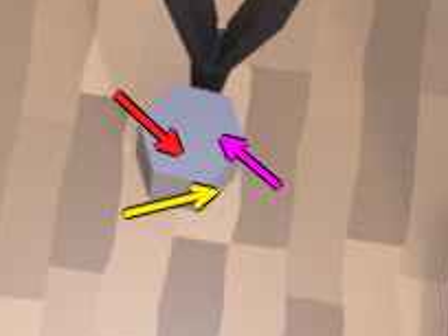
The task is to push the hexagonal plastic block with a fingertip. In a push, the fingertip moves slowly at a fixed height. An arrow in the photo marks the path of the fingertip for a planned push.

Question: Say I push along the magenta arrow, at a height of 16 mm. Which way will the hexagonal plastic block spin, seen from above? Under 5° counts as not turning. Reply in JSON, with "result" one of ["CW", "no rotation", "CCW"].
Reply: {"result": "CCW"}
